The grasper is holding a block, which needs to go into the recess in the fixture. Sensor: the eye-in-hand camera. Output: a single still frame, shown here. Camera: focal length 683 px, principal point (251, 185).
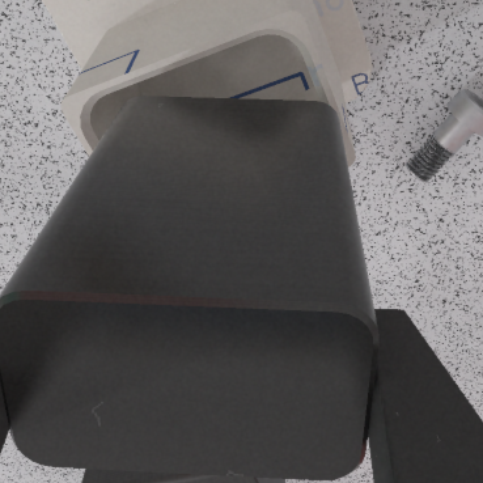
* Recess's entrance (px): (210, 133)
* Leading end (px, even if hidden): (229, 160)
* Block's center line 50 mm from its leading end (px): (206, 278)
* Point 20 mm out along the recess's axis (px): (202, 174)
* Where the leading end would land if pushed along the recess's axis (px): (231, 144)

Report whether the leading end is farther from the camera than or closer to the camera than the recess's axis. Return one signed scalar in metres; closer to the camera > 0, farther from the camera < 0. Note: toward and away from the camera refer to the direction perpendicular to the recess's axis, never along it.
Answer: -0.0022

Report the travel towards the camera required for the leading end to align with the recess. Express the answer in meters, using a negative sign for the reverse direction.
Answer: 0.0022

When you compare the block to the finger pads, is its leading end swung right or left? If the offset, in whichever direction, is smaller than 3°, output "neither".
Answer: neither

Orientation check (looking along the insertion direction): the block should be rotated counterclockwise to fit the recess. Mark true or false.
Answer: True

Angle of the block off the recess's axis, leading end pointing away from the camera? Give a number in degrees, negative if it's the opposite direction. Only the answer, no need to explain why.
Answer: 5

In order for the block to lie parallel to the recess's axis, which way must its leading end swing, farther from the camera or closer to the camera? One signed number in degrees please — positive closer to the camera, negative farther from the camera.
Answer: 5

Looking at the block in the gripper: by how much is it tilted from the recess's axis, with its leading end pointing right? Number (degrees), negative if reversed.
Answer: 2
